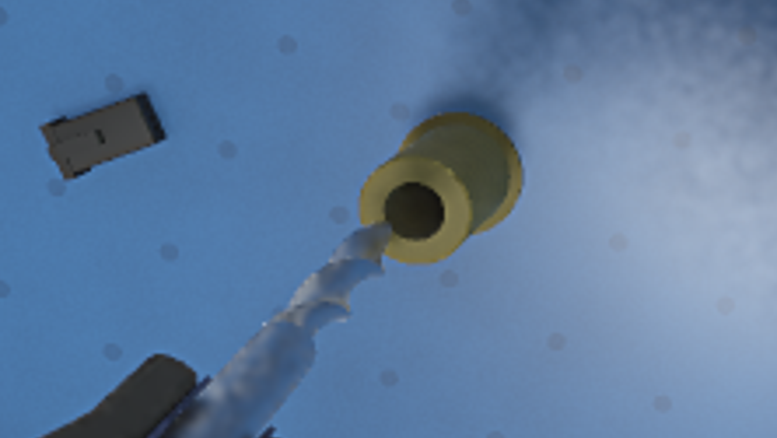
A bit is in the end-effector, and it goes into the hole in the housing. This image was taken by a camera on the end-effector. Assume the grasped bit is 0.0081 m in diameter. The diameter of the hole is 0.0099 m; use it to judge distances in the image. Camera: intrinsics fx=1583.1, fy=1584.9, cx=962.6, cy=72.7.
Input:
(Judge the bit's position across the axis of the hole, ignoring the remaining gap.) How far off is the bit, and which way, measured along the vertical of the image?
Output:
3.4 mm toward the bottom

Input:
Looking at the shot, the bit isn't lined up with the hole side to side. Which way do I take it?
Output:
Right

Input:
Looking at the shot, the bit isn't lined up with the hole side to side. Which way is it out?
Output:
Left

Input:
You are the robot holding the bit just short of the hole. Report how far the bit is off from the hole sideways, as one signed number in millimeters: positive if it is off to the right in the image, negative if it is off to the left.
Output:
-4.4 mm

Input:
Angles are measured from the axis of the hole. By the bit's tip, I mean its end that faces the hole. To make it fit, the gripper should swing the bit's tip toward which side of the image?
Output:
Right

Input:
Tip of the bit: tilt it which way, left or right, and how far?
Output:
7° to the right
